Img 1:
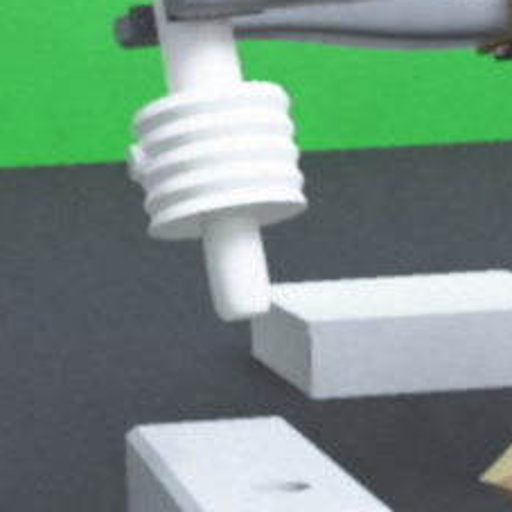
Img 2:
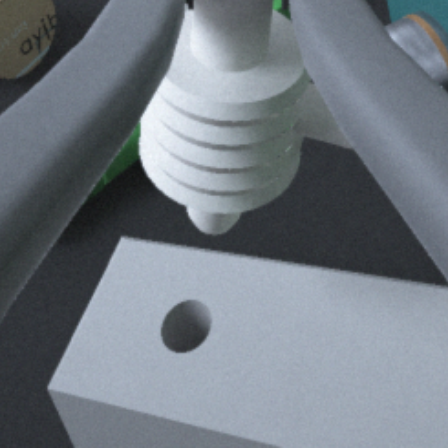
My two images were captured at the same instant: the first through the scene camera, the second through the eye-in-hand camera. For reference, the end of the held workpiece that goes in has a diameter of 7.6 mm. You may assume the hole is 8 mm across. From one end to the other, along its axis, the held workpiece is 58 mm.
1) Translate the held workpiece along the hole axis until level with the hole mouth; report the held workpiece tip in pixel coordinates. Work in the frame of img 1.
(250, 475)

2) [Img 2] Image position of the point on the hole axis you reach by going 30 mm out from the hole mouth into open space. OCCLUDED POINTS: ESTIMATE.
(134, 178)

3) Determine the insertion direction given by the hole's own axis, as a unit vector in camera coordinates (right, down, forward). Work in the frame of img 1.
[0.05, 0.99, 0.13]

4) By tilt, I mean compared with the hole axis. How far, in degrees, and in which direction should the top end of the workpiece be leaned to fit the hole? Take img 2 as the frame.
16° to the left

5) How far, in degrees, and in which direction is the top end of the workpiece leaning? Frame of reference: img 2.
16° to the right

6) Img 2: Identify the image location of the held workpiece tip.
(213, 215)

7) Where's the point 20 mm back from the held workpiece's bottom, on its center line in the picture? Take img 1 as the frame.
(219, 171)

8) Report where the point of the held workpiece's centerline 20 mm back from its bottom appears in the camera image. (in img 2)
(223, 103)

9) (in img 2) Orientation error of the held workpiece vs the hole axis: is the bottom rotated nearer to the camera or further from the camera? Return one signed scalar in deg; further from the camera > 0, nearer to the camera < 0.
6

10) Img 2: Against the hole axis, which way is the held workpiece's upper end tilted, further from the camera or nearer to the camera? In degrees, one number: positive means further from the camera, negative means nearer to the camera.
-6

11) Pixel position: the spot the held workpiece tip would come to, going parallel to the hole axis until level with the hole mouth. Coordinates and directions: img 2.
(246, 321)

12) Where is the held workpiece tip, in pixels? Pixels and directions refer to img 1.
(244, 315)

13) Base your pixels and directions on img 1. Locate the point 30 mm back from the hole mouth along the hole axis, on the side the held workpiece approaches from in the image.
(272, 260)

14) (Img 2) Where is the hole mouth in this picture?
(186, 325)

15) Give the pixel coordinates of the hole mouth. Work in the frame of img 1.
(280, 487)

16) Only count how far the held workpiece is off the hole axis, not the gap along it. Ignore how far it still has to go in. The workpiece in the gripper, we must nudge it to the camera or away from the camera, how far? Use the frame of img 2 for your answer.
Away from the camera, 3.9 mm.

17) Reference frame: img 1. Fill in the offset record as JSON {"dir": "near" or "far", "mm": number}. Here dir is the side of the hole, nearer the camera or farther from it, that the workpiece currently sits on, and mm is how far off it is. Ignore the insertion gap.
{"dir": "far", "mm": 8.6}

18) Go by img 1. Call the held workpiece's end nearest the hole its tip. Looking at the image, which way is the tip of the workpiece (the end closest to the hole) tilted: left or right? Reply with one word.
right

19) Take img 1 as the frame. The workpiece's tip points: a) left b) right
b
